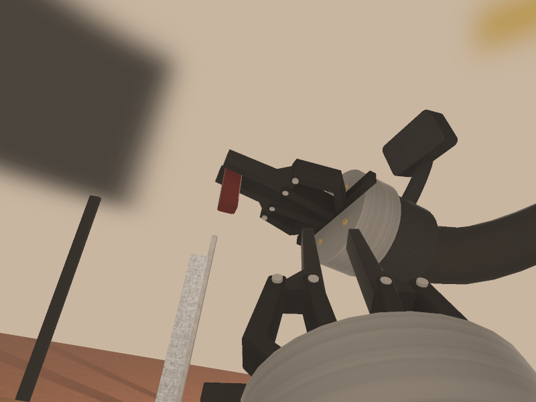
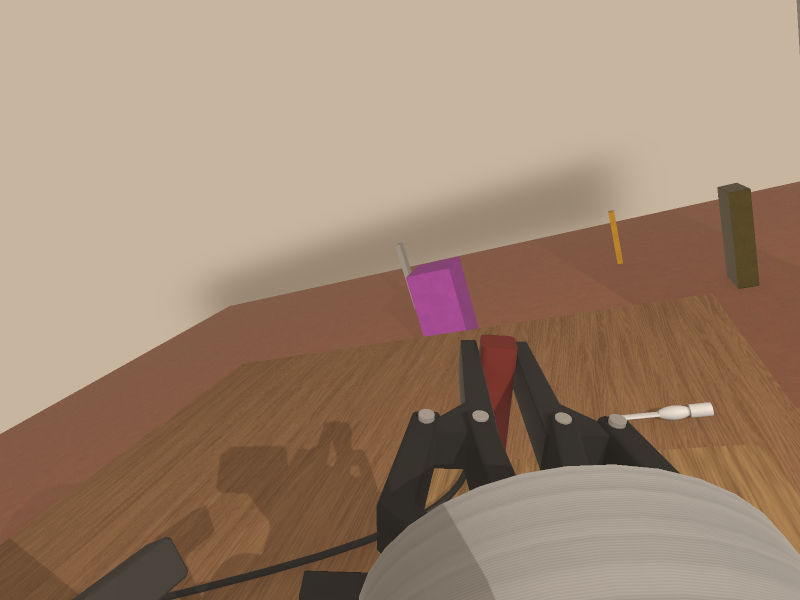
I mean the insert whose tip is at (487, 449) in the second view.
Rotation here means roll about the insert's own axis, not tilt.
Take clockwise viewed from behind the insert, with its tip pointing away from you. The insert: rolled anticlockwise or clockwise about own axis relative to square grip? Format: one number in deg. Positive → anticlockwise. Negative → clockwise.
-4.9
